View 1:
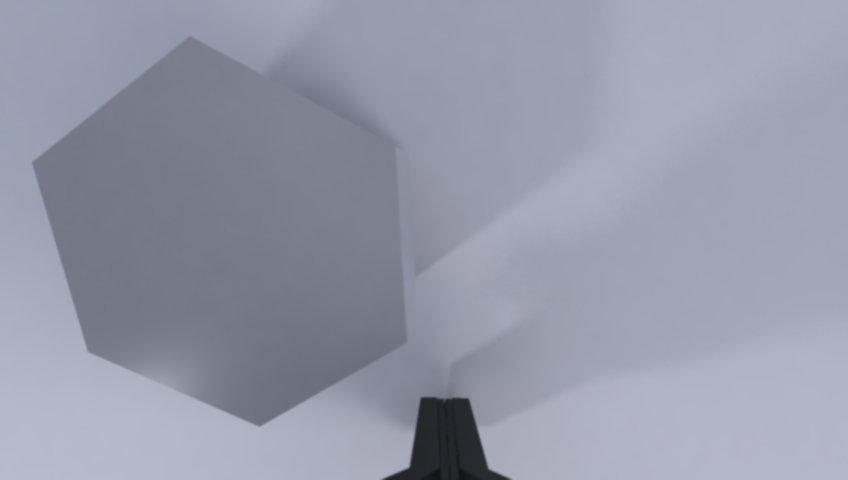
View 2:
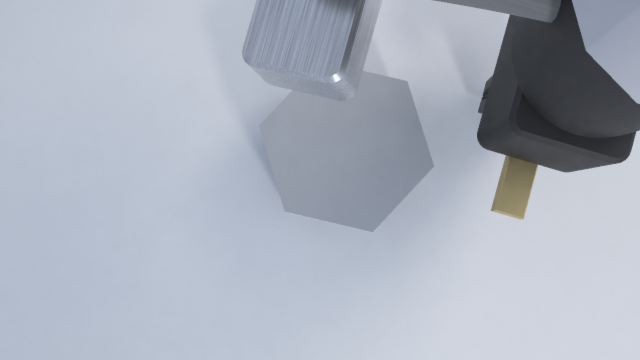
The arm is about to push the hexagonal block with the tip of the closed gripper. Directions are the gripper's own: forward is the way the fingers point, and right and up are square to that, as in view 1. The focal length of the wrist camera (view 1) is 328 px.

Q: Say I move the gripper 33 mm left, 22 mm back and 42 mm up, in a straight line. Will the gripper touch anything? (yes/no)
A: yes

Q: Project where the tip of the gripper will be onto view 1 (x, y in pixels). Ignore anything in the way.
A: [293, 346]
